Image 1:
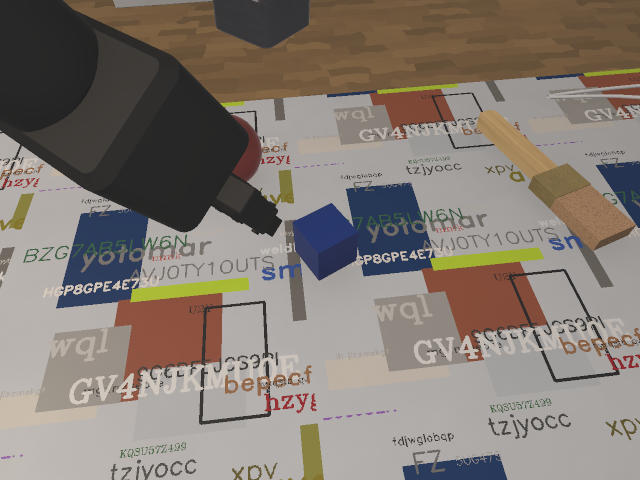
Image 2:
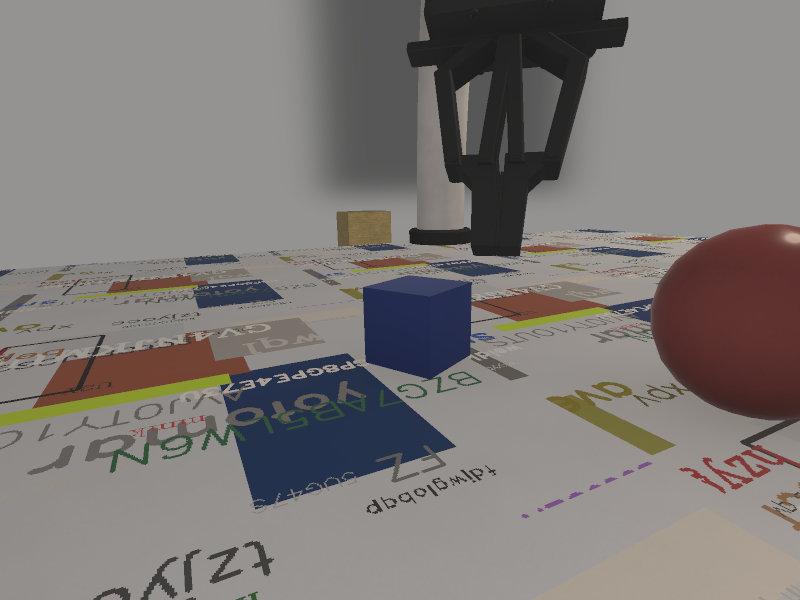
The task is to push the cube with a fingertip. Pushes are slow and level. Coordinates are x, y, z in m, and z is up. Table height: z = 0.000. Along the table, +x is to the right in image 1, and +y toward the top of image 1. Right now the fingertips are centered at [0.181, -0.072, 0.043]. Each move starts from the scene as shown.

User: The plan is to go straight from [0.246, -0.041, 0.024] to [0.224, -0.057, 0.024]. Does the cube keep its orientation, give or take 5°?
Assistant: No

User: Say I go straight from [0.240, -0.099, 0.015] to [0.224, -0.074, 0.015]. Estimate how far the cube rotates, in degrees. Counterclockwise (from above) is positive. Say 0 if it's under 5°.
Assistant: 0

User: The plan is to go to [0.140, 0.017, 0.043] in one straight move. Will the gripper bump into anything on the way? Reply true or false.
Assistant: true

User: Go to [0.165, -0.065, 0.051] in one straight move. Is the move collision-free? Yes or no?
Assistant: Yes

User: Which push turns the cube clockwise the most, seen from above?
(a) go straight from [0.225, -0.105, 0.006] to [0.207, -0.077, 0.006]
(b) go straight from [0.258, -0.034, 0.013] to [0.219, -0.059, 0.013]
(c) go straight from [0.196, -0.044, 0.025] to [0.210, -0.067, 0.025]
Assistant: (a)
